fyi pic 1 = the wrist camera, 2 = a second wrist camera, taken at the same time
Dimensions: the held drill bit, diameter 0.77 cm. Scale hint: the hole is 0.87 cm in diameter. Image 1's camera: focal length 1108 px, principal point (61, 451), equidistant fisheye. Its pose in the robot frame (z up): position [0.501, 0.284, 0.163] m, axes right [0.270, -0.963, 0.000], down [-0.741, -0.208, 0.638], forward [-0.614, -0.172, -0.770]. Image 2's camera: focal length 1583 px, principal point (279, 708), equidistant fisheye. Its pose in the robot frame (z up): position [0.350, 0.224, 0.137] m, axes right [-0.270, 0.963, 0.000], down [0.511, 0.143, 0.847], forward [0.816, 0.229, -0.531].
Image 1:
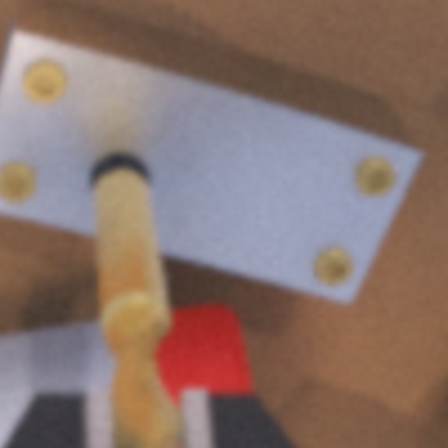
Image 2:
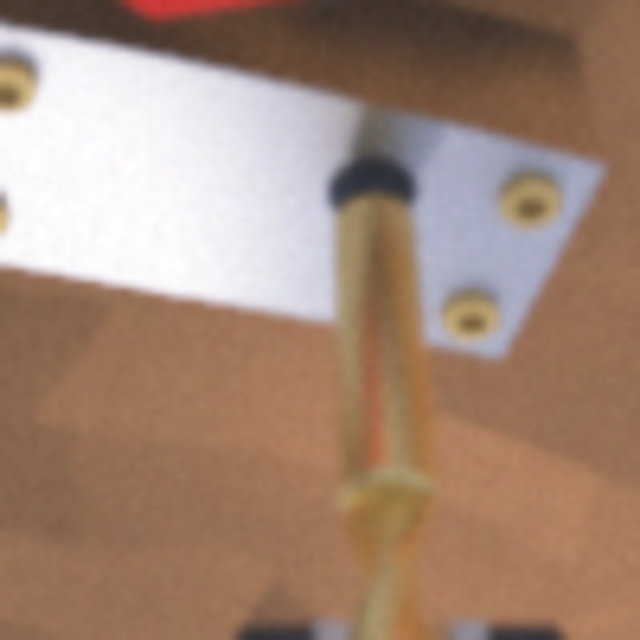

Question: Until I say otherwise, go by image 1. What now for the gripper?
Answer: It's lined up and straight, so slide it straight in.
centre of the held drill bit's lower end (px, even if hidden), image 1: (121, 193)
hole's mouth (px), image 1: (119, 179)
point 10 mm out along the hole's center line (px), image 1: (123, 212)
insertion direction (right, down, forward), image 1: [0.00, -0.64, 0.77]
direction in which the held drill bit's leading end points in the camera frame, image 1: [0.00, -0.63, 0.77]
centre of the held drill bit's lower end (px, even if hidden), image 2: (374, 223)
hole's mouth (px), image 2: (371, 192)
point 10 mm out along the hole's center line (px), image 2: (376, 263)
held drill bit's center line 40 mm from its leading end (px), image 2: (393, 575)
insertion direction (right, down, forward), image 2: [0.00, -0.85, 0.53]
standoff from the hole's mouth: 0.45 cm
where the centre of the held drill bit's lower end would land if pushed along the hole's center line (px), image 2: (372, 192)
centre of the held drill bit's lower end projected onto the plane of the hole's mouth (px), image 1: (119, 179)
